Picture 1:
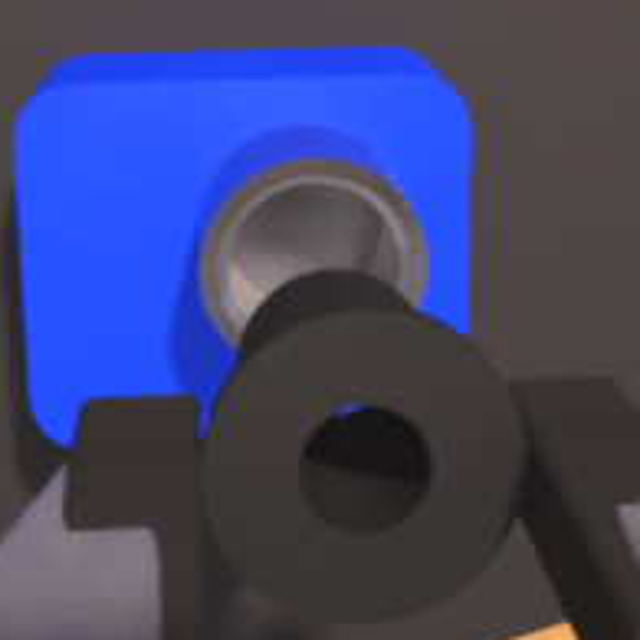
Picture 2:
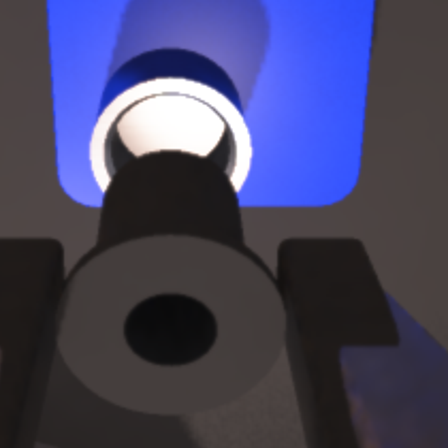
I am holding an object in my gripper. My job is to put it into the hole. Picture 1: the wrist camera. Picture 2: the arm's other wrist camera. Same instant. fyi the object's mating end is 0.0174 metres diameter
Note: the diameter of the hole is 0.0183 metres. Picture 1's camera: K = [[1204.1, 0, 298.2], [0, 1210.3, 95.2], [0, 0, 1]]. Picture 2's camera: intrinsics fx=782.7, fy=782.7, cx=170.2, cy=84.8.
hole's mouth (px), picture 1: [314, 269]
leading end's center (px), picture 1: [333, 363]
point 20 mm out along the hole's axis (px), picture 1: [334, 347]
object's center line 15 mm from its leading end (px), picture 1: [354, 430]
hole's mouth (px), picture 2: [170, 154]
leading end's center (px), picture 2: [170, 208]
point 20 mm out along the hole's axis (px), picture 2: [170, 222]
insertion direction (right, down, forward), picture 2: [0.00, -0.35, 0.94]
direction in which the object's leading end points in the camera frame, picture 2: [0.00, -0.42, 0.91]
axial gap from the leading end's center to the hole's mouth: 19.5 mm
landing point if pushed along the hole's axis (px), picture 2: [170, 144]
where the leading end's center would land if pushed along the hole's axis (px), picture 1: [314, 285]
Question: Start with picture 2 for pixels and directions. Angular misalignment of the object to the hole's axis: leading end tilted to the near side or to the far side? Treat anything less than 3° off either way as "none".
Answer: near side
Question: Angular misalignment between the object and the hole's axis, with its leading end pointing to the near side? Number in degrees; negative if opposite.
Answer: 4
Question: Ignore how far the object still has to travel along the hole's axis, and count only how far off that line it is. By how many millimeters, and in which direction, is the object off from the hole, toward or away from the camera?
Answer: 1.7 mm toward the camera
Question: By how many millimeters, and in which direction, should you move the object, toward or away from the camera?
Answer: 1.7 mm away from the camera
